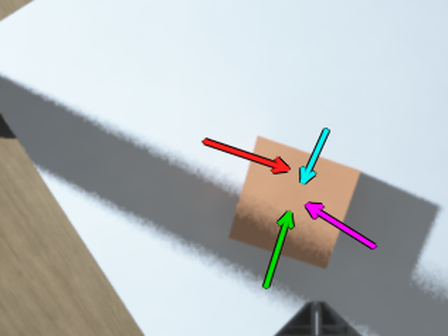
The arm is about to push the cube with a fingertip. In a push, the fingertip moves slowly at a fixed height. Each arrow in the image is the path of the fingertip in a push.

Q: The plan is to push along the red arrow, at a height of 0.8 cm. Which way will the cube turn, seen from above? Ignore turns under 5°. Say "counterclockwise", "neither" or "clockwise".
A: clockwise
